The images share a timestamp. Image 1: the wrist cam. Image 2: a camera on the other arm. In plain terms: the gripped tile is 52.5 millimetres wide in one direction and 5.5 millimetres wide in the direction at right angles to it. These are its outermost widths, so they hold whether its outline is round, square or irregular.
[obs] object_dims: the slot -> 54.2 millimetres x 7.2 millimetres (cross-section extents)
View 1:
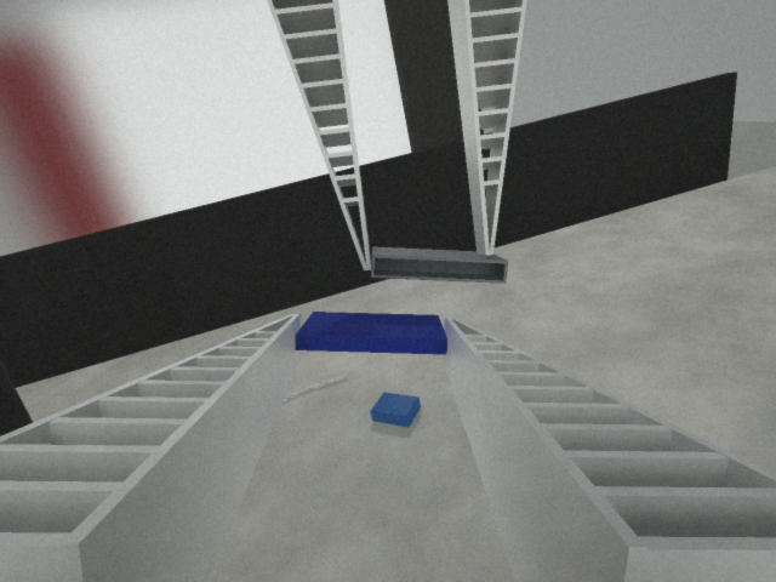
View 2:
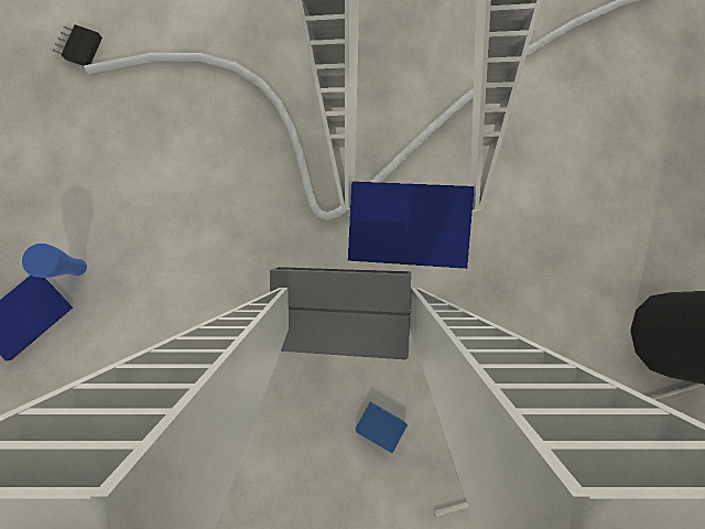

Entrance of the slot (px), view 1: (439, 269)
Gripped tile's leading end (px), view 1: (375, 319)
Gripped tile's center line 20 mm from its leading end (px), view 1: (373, 332)
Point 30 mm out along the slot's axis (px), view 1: (450, 281)
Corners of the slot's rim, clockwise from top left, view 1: (374, 257), (505, 263), (503, 280), (374, 274)
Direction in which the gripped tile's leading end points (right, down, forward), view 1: [0.02, -0.19, 0.98]
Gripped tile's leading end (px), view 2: (406, 264)
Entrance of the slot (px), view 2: (340, 270)
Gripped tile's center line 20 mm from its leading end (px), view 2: (409, 219)
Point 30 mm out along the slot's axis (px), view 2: (341, 195)
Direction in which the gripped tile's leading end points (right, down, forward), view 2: [-0.05, 0.99, 0.11]
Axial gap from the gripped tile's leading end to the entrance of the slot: 1.2 mm
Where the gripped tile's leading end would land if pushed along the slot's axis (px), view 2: (406, 266)
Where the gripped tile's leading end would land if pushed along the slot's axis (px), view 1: (375, 318)
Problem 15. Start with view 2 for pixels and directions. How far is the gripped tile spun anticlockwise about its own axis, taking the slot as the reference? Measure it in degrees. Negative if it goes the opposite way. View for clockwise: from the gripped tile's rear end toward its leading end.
+1
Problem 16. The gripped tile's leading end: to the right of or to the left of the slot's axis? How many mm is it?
28.0 mm right
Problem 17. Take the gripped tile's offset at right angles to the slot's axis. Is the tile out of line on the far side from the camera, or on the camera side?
On the far side from the camera, 19.3 mm.
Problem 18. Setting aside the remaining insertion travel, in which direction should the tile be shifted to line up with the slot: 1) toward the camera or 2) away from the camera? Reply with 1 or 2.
1
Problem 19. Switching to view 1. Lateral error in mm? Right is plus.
-26.7 mm
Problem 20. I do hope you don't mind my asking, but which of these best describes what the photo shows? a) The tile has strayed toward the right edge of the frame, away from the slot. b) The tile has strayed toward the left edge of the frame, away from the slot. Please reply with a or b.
b
